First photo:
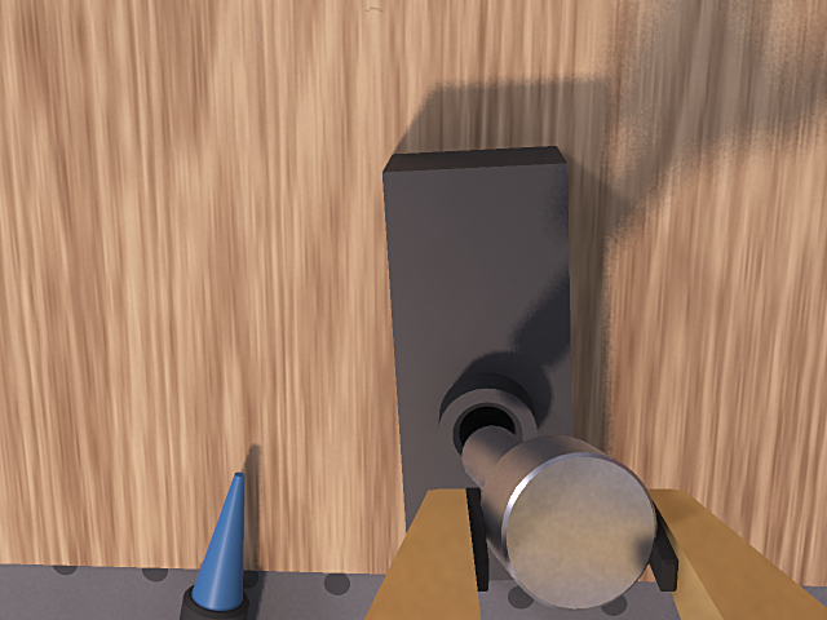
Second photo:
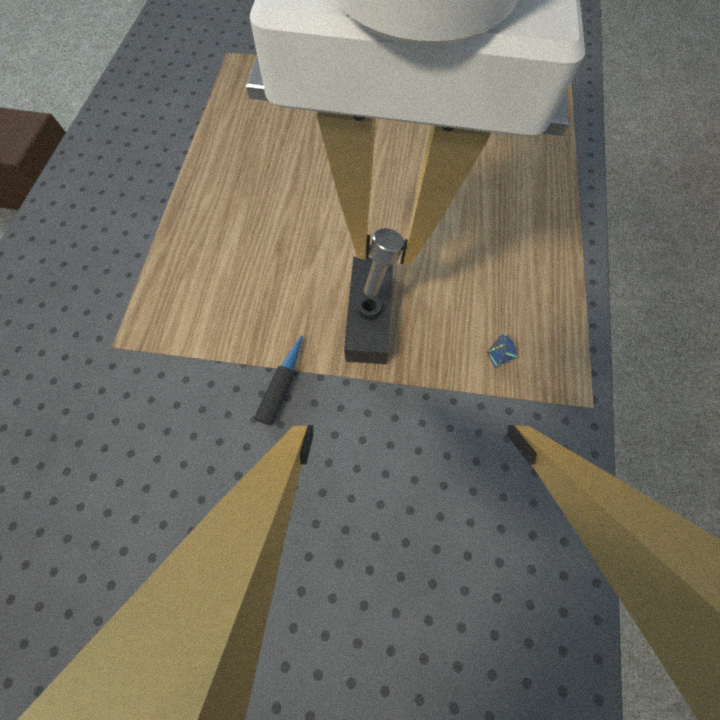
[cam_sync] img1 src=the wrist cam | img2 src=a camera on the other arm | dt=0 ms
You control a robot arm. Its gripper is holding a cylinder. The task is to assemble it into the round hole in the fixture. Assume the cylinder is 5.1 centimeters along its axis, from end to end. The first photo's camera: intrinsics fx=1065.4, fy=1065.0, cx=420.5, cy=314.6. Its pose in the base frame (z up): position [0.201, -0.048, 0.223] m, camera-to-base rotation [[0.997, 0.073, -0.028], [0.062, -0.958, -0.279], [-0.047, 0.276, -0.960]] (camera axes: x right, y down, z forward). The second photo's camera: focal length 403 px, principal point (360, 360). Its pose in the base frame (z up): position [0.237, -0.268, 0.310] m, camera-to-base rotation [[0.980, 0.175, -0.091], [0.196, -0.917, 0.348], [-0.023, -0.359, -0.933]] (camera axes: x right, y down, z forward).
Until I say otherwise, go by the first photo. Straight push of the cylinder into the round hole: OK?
No. Swing the cylinder's rear end 12° left and 12° to the far side, pivoting on its tip. Shift the cylinder 2.2 mm to the far side. Then guide it straight in.
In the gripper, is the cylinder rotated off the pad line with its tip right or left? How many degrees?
Left, 9°
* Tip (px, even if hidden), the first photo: (490, 454)
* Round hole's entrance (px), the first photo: (487, 435)
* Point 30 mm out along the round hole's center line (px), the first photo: (490, 509)
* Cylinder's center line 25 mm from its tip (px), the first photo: (527, 487)
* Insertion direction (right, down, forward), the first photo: [0.05, -0.28, 0.96]
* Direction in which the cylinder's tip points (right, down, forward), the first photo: [-0.16, -0.06, 0.99]
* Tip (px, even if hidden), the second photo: (370, 292)
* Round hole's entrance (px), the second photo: (369, 304)
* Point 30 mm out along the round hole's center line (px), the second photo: (369, 282)
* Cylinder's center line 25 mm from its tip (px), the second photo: (379, 268)
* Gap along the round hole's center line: 13.7 mm
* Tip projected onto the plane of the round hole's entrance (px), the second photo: (370, 301)
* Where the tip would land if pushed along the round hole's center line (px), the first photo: (488, 424)
